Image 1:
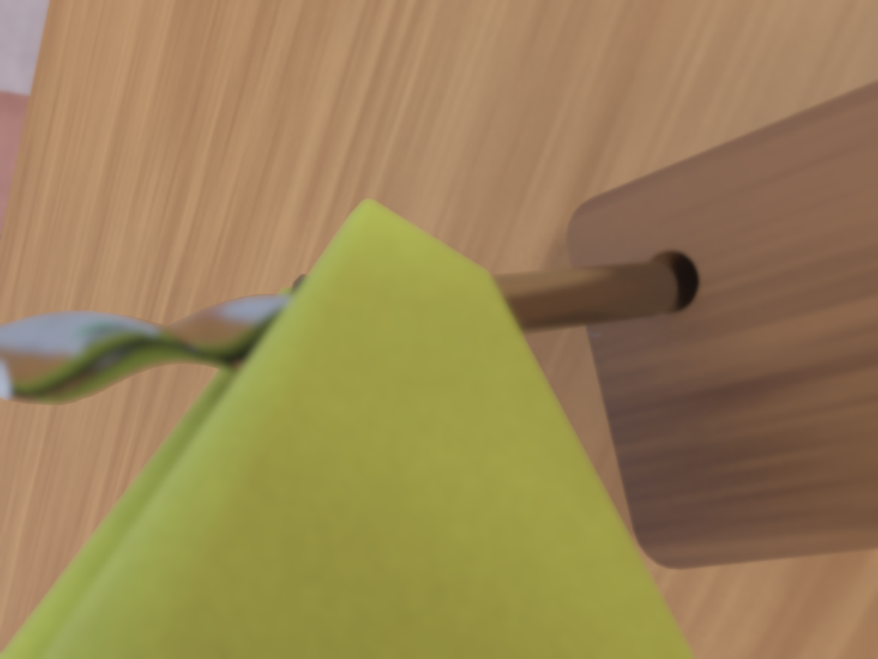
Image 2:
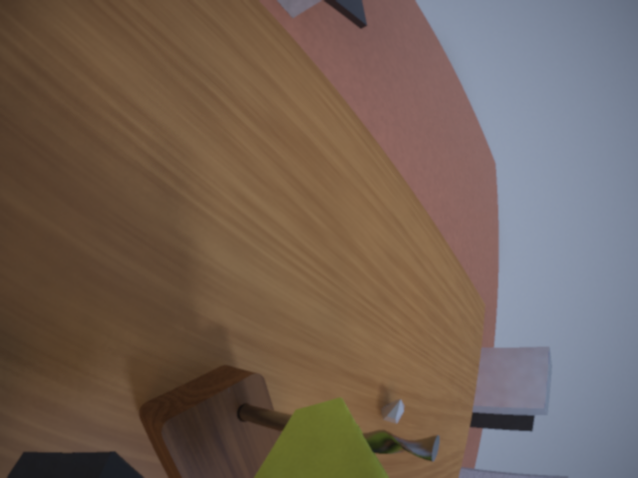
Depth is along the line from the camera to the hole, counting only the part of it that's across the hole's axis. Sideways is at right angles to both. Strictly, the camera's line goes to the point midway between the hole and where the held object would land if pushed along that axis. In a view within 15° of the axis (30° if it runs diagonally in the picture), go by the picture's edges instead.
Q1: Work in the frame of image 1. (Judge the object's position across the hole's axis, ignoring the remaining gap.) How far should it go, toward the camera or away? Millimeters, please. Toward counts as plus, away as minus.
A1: +1 mm

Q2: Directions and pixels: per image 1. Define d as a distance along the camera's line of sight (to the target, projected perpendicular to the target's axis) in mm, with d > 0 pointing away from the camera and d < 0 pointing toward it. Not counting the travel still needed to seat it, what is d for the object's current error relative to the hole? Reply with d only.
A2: 1

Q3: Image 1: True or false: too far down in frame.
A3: True

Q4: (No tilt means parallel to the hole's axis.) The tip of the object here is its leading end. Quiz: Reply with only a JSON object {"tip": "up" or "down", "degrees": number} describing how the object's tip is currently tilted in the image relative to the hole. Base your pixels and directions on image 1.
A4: {"tip": "up", "degrees": 5}

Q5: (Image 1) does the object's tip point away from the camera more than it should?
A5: no

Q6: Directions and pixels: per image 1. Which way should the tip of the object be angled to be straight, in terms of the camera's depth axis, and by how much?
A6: Away from the camera, 6°

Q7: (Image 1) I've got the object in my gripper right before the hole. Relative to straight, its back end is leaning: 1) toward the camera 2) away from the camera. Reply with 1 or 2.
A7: 2
